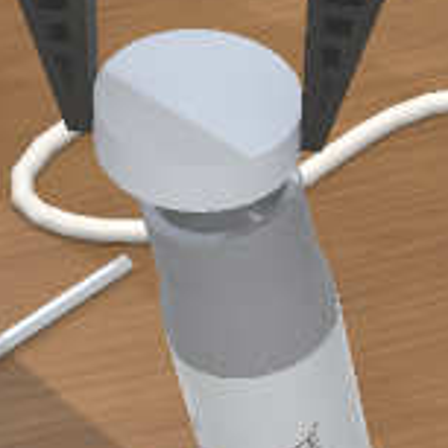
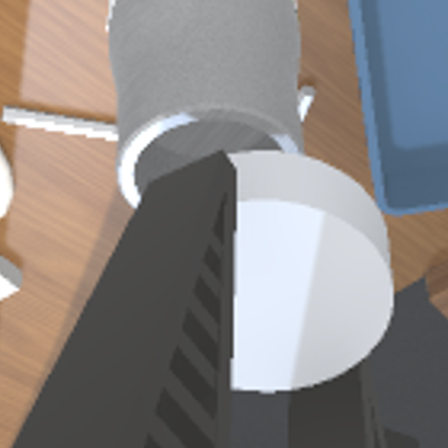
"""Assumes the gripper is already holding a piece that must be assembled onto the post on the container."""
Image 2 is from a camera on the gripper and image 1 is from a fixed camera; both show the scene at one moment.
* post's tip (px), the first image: (220, 187)
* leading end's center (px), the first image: (198, 142)
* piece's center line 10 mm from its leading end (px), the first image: (199, 101)
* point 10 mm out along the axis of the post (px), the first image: (210, 148)
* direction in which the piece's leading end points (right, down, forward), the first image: [-0.18, 0.68, 0.71]
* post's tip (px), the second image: (211, 175)
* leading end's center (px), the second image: (265, 249)
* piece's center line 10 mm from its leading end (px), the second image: (264, 296)
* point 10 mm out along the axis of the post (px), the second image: (214, 223)
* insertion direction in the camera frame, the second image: [-0.08, -0.73, 0.67]
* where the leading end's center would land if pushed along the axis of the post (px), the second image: (256, 153)
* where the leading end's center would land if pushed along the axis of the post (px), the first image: (218, 218)

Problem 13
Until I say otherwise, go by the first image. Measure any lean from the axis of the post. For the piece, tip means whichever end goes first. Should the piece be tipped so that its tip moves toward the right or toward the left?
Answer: Its tip should move toward the right.

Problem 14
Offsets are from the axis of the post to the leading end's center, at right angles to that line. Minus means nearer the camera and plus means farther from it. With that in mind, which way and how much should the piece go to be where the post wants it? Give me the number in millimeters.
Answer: +8.1 mm

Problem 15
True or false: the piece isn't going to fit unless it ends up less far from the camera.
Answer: False
